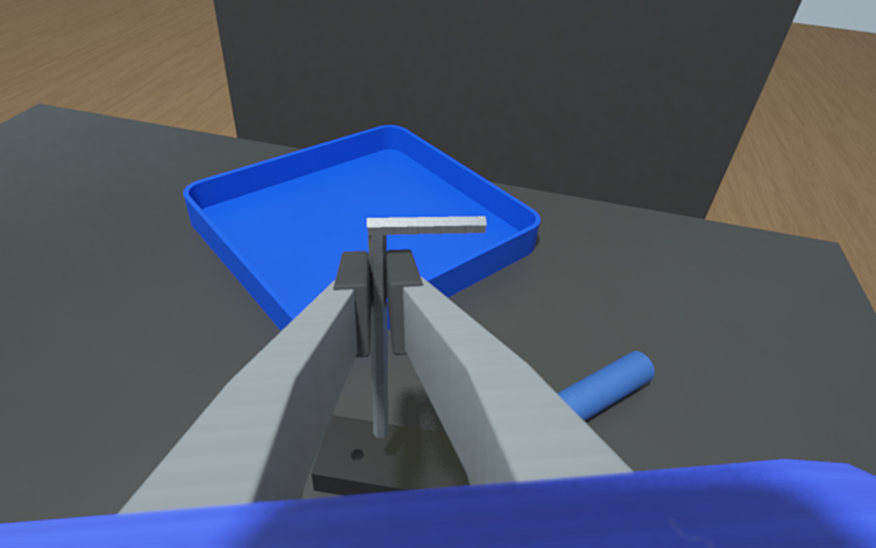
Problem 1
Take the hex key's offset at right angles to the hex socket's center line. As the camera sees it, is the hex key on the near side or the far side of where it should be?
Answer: the near side
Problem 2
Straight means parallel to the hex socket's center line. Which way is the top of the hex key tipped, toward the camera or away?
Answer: away
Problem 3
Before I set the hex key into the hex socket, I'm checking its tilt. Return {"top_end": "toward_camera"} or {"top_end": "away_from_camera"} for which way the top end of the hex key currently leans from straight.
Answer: {"top_end": "away_from_camera"}
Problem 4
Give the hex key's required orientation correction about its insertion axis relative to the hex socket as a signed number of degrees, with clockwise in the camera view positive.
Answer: 14°
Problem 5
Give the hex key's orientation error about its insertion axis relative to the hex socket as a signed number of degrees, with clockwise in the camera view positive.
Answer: -14°
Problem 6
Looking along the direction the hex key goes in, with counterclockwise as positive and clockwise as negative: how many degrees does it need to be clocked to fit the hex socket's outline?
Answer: -14°
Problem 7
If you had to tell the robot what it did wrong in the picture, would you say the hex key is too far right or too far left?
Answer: I'd say it's too far right.
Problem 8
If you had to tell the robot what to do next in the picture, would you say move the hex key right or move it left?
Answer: I'd say move it left.
